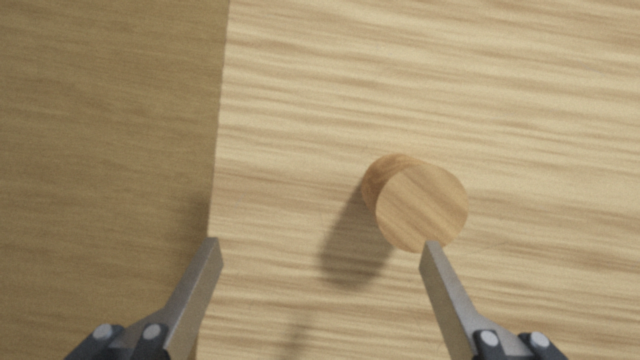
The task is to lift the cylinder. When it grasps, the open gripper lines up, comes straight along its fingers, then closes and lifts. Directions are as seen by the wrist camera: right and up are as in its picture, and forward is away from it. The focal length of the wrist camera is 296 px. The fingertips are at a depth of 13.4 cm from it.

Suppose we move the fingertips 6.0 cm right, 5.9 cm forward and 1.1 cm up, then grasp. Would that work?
Yes.

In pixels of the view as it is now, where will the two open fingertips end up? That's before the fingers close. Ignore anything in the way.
(343, 213) and (482, 215)

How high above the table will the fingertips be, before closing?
5.3 cm

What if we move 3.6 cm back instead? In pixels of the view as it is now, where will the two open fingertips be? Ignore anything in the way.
(185, 278) and (460, 283)

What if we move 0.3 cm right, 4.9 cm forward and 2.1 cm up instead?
(251, 199) and (398, 201)
